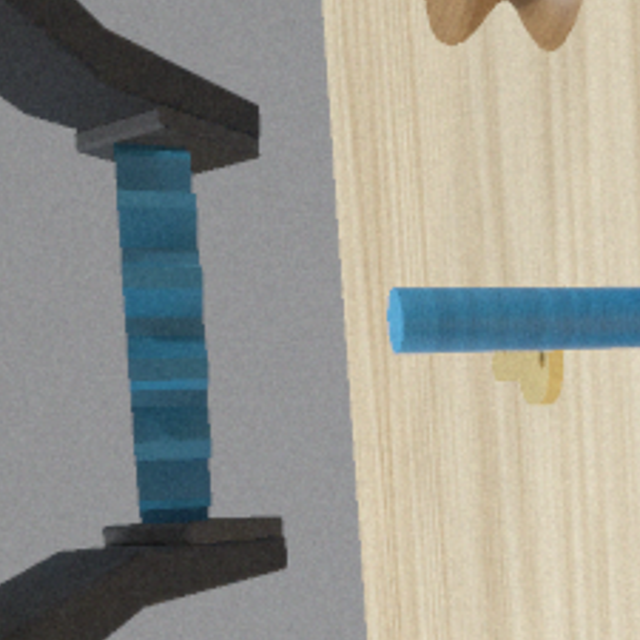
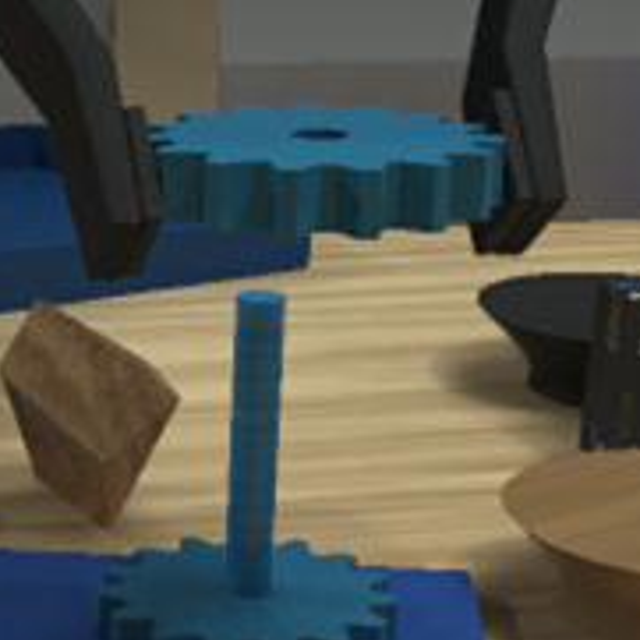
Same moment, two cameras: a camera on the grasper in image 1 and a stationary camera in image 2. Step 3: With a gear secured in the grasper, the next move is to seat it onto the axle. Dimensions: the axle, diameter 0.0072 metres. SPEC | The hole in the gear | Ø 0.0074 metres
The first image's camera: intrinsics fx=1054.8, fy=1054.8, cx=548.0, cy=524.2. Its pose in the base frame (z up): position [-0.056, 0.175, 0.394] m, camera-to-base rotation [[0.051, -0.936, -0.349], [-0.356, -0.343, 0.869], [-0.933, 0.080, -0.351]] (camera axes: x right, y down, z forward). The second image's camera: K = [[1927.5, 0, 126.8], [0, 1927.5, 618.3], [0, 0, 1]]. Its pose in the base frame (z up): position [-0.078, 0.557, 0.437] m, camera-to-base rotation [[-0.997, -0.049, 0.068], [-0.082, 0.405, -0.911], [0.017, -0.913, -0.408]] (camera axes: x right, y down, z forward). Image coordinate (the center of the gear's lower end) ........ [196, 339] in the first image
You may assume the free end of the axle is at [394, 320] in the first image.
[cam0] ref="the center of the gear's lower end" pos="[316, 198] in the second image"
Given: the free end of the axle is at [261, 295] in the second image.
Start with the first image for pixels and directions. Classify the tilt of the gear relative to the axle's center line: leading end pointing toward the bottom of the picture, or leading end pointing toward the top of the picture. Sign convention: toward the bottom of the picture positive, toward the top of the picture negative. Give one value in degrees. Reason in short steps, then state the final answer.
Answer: Leading end at [196, 339]
10 mm back along its center line: [109, 339]
If it were straight, that would be at [110, 340]
The difference has a component of 1.4 px toward the top of the picture
At about 8.37 px/mm, that's 1.4 / 8.37 = 0.2 mm
Its tail end leans asin(0.2 / 10) = 1° that way, so its leading end points toward the bottom of the picture
=> 1
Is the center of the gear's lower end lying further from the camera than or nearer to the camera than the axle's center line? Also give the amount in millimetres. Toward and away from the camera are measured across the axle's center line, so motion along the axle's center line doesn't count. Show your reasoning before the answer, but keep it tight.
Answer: The first image: leading end at [196, 339], axle at [394, 320]
The second image: leading end at [316, 198], axle at [261, 295]
Let g be the gap along the axis, d the offset away from the first image's camera, and s the offset downward in the first image
s ≈ 1.7 mm
In the first image it looks 24.7 mm out along the axis: 0.97 g + 0.22 d = 24.7
In the second image it looks 12.3 mm out along the axis: 0.97 g - 0.25 d + 0.04 s = 12.3
Solving: g = 19.4 mm, d = 26.5 mm
=> 26.5 mm further
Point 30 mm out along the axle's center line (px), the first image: [94, 324]
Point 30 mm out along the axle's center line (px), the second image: [271, 78]
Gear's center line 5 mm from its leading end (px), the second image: [317, 158]
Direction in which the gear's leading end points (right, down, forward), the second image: [0.00, 0.91, 0.41]
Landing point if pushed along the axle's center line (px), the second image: [307, 347]
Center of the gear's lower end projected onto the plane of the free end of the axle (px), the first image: [350, 336]
